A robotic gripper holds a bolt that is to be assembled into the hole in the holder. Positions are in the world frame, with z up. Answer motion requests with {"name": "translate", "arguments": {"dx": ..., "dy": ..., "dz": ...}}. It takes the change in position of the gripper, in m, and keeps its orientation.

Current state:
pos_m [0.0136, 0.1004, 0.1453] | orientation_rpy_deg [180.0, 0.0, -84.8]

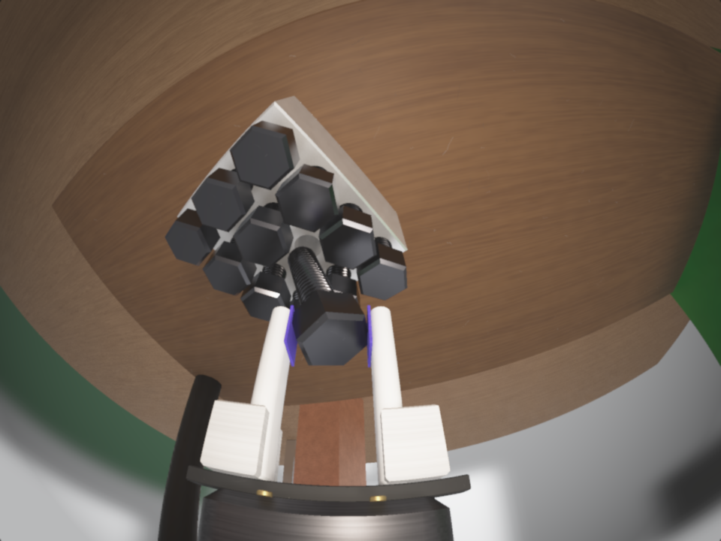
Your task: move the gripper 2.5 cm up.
{"name": "translate", "arguments": {"dx": 0.0000, "dy": 0.0000, "dz": 0.0250}}
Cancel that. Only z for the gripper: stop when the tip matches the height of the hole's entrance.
{"name": "translate", "arguments": {"dx": 0.0000, "dy": 0.0000, "dz": -0.0184}}
